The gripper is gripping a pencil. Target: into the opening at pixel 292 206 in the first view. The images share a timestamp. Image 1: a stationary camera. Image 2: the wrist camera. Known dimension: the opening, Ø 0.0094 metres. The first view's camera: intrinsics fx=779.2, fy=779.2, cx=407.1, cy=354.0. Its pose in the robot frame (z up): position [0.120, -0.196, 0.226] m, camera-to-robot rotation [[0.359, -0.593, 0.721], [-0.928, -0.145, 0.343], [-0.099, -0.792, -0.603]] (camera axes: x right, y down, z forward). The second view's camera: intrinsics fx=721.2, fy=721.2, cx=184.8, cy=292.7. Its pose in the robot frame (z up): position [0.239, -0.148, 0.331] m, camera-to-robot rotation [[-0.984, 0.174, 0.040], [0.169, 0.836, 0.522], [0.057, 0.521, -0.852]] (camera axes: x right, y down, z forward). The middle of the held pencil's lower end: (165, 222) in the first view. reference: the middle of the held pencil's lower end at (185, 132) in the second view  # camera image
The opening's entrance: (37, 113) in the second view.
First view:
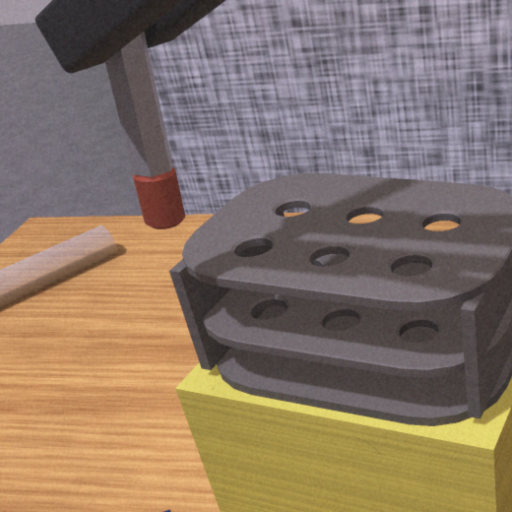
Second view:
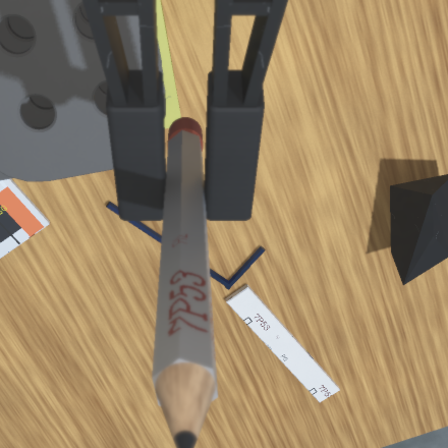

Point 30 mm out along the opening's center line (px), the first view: (268, 91)
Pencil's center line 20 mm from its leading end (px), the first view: (144, 131)
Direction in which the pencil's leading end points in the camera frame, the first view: [0.03, 0.81, 0.58]
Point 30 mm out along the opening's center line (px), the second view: (22, 152)
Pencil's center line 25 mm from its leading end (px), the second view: (185, 164)
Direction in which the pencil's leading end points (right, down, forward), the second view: [0.00, -0.48, 0.88]
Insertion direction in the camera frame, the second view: [-0.06, -0.52, 0.85]
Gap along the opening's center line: 15.0 mm
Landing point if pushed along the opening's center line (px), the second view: (182, 114)
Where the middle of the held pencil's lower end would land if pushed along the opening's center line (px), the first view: (184, 281)
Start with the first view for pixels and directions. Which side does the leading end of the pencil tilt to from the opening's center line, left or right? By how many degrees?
4 degrees left
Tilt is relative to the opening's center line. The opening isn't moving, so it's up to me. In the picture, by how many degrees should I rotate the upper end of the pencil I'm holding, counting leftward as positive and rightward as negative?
4°
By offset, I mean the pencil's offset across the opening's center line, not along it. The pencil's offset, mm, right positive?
-29.4 mm
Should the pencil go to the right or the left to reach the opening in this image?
The right
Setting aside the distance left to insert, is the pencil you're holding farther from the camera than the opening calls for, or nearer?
Nearer
